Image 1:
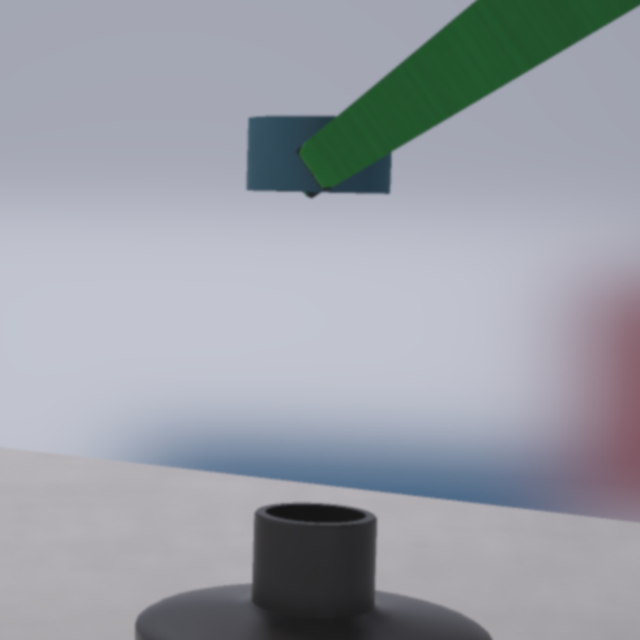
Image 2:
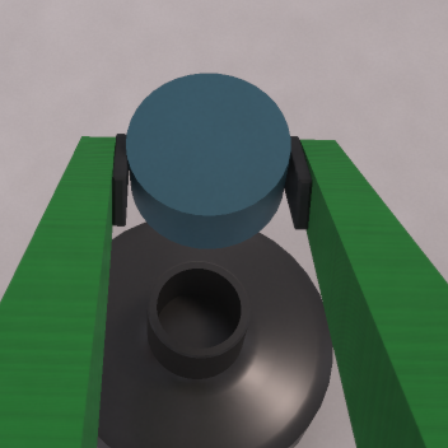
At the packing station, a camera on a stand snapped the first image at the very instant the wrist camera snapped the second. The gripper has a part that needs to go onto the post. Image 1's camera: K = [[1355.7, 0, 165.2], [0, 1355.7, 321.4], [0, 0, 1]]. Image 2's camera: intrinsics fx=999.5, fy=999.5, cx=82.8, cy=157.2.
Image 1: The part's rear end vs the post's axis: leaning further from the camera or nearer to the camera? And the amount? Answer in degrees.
Nearer, 2.7°
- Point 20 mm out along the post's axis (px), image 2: (203, 276)
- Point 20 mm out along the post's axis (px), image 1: (318, 413)
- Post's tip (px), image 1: (315, 513)
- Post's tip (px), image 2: (198, 307)
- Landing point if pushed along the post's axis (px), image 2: (191, 300)
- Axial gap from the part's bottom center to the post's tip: 64.0 mm
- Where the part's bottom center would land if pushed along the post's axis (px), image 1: (307, 514)
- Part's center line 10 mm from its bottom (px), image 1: (319, 141)
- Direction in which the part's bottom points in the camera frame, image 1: [-0.02, 1.00, 0.10]

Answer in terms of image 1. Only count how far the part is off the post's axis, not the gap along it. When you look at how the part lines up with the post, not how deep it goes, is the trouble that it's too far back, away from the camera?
No

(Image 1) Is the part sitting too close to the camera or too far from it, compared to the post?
Too close
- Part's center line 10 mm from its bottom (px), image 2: (207, 153)
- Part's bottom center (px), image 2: (206, 179)
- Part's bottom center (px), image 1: (317, 192)
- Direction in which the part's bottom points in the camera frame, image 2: [0.10, 0.48, 0.87]
